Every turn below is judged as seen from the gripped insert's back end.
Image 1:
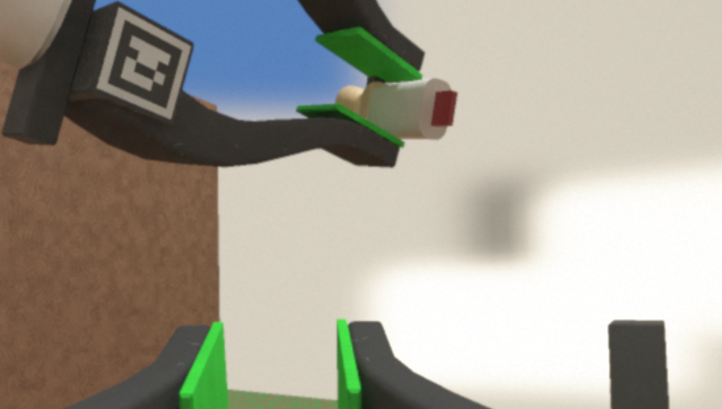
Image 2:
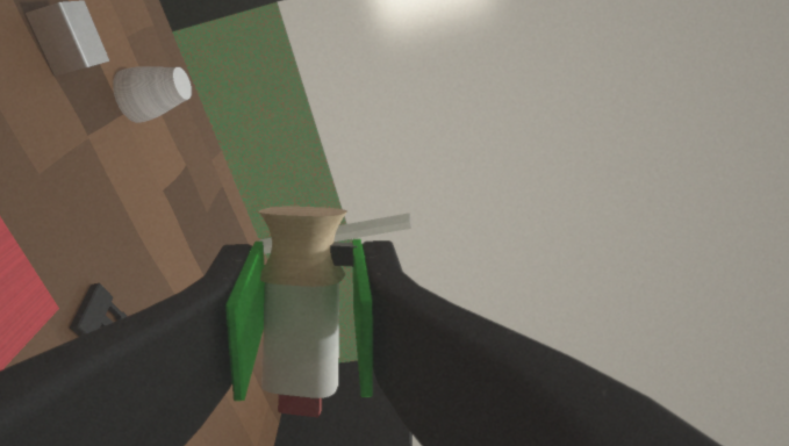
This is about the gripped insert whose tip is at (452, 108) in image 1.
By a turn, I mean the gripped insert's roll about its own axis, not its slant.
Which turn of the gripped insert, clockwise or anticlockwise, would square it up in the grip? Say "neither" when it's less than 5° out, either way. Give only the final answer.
anticlockwise
